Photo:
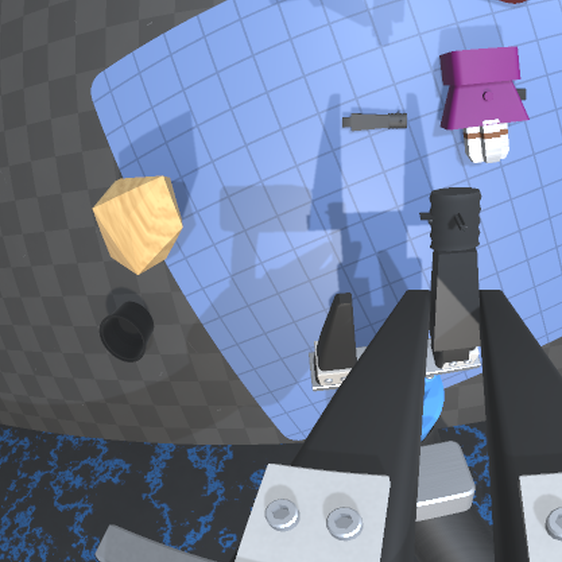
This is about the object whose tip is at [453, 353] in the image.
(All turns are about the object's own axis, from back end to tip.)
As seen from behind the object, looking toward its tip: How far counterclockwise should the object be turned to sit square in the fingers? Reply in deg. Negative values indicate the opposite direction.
-11

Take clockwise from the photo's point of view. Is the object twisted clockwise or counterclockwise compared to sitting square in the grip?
counterclockwise
